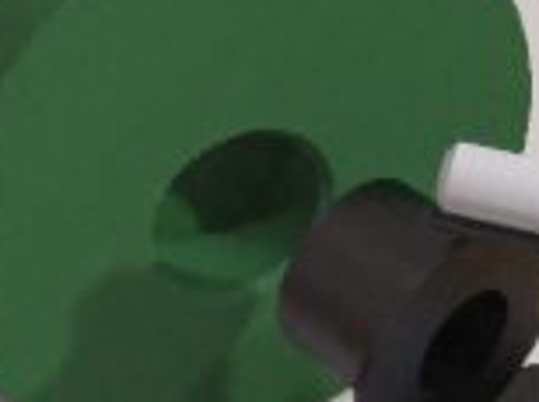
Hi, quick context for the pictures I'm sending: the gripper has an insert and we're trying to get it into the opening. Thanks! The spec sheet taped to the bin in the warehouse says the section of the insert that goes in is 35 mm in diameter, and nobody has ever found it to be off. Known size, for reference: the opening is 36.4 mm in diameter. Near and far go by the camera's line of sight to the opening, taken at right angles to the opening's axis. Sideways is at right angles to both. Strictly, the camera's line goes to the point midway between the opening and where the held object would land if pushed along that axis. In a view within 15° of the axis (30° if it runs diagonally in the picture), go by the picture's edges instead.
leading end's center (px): (350, 265)
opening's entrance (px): (242, 220)
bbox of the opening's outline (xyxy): [157, 138, 325, 297]
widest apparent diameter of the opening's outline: 187 px
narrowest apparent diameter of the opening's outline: 136 px
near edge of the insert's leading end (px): (317, 218)
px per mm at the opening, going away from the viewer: 3.8
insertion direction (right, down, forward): [-0.38, -0.57, 0.73]
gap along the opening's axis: 28 mm
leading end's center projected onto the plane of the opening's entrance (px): (278, 185)
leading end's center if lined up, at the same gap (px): (311, 303)
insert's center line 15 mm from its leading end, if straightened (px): (394, 313)
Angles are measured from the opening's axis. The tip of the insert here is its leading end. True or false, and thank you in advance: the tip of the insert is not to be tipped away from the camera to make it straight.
False
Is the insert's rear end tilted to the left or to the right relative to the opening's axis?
right
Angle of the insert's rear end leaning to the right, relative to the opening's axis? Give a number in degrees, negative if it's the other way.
11
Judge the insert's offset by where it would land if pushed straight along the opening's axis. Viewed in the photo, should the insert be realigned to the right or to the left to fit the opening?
Left
